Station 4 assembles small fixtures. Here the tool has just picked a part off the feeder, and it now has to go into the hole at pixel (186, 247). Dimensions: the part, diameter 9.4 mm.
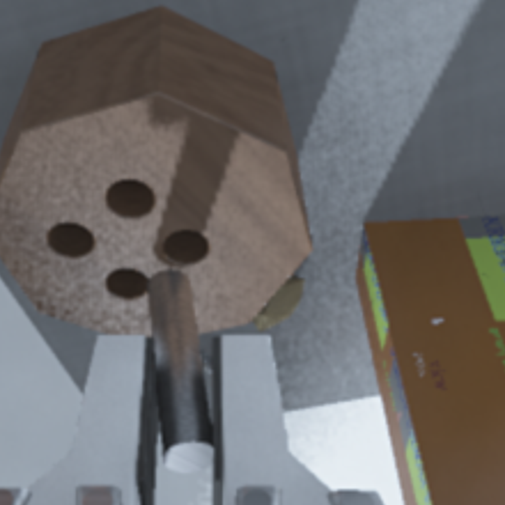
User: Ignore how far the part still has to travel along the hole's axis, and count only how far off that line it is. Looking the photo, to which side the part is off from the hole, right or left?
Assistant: Left
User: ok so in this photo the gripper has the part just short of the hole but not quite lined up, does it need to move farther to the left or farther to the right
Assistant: farther to the right
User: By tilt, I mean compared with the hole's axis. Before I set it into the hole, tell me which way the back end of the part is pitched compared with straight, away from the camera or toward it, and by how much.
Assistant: Toward the camera by 2°
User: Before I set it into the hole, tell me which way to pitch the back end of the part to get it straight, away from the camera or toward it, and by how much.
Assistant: Away from the camera by 2°
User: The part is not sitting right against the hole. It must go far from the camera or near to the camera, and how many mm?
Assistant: Near to the camera, by 7.8 mm.
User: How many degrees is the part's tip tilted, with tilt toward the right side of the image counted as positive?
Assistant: -5°
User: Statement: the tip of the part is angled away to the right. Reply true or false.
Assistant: false
